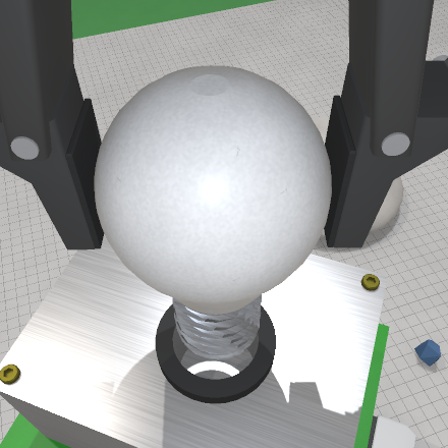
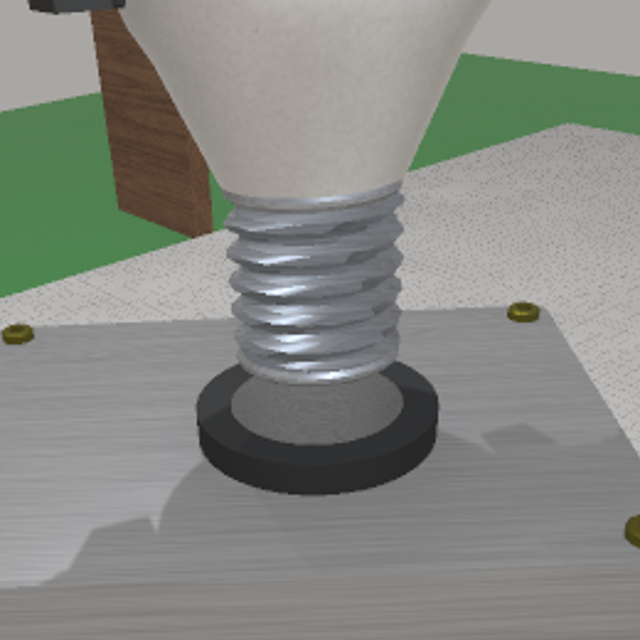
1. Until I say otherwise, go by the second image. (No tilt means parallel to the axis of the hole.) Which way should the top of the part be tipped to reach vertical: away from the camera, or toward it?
toward
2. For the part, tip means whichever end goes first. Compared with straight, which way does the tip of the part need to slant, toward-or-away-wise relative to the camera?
Away from the camera
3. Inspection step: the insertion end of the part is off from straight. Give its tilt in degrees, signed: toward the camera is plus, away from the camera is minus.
4°
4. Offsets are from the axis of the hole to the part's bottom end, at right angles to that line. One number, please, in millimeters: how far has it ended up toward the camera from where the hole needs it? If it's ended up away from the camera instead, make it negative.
-1.5 mm
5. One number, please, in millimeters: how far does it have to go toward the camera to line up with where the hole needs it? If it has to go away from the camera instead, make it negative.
+1.5 mm
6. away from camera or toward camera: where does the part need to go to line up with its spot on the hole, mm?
toward camera, 1.5 mm
